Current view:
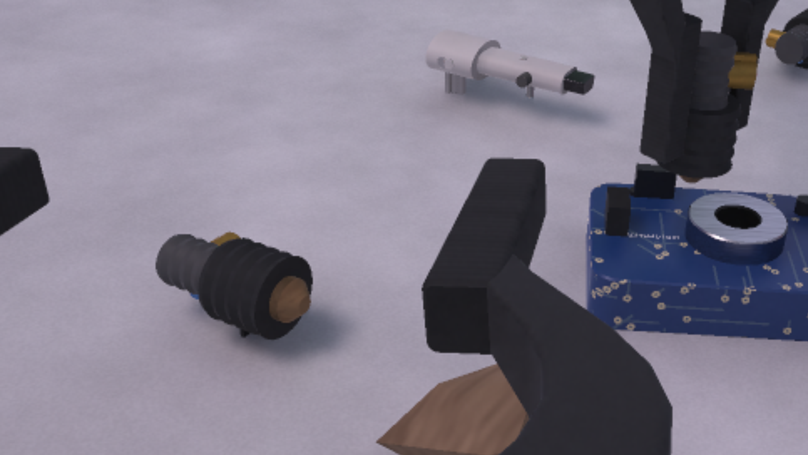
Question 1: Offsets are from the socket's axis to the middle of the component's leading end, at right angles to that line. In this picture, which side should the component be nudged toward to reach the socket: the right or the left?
It should be nudged toward the right.

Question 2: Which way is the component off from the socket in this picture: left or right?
left

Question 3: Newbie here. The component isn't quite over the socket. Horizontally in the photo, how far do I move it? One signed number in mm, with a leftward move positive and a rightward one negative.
-13.1 mm
